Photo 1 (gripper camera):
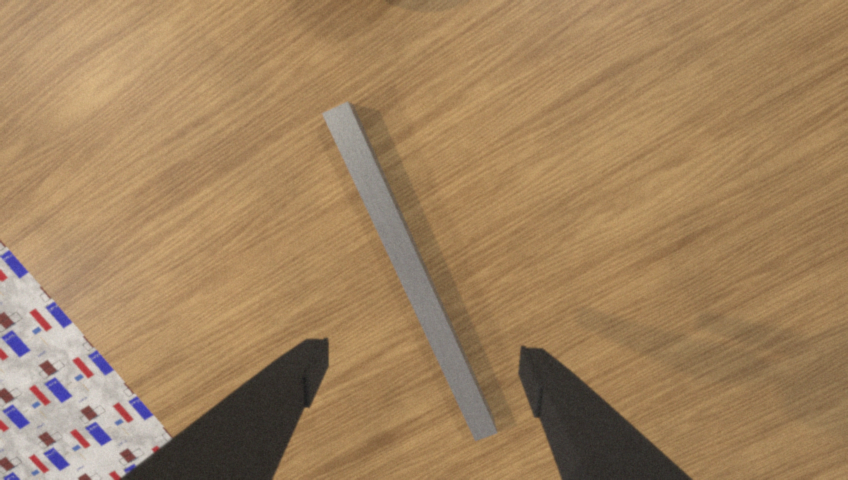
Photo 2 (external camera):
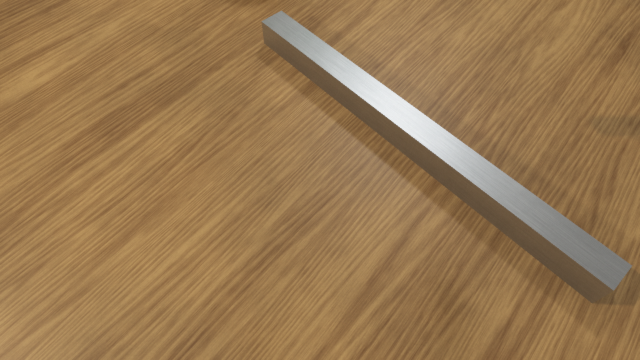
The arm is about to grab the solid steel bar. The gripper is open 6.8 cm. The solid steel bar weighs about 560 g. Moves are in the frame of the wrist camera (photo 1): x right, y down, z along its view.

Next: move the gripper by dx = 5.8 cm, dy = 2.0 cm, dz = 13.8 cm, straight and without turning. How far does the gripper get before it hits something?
About 13.9 cm

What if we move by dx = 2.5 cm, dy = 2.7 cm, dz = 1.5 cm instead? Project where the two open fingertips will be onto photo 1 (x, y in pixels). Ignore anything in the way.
(401, 409) and (573, 416)

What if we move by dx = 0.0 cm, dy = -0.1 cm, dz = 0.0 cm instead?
(329, 349) and (519, 357)

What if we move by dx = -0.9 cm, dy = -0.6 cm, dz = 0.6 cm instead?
(308, 329) and (490, 337)
